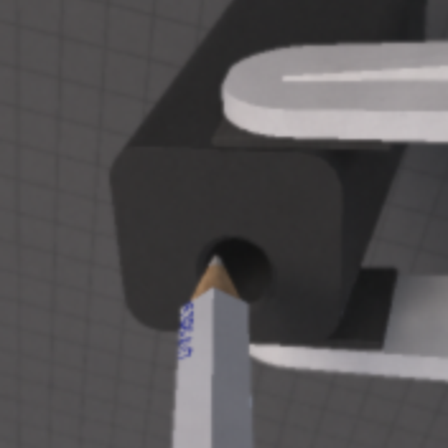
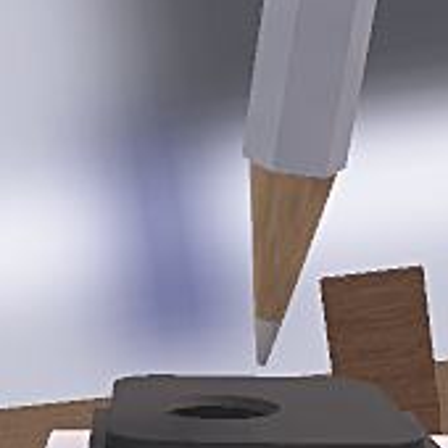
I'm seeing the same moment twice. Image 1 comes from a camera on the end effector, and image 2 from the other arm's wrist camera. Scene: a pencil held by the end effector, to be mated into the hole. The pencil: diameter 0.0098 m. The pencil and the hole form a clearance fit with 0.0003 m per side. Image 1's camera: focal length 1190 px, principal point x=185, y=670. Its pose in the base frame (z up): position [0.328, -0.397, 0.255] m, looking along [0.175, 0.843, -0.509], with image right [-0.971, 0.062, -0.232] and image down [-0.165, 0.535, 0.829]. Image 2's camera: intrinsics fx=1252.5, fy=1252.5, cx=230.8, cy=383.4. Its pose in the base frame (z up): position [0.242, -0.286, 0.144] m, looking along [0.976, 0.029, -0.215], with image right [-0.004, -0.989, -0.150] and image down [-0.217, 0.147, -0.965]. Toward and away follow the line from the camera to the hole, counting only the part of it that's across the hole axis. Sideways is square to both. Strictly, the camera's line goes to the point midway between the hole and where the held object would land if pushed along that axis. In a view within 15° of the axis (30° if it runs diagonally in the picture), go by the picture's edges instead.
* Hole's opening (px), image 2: x=217, y=406
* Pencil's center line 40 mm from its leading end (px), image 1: x=214, y=396
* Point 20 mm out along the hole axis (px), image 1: x=199, y=348
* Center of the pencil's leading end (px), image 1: x=216, y=260

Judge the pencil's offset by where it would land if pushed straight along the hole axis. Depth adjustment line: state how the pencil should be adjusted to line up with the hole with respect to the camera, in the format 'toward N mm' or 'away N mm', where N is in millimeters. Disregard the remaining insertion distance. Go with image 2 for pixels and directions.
toward 2.0 mm

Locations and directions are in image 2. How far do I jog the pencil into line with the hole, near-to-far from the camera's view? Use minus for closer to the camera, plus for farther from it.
-2.0 mm

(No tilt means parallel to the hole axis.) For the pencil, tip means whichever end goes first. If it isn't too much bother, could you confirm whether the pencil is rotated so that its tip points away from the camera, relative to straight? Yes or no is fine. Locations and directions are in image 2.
Yes

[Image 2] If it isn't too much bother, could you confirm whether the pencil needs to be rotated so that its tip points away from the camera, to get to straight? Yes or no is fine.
No
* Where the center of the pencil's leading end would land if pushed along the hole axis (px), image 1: x=223, y=246
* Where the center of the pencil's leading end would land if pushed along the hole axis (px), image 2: x=259, y=403
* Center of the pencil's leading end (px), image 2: x=261, y=363
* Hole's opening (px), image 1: x=236, y=275
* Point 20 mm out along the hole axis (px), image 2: x=222, y=200

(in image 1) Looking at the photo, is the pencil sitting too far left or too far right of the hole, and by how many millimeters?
Too far left, 3.6 mm

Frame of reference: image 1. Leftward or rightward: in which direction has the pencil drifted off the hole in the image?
Leftward
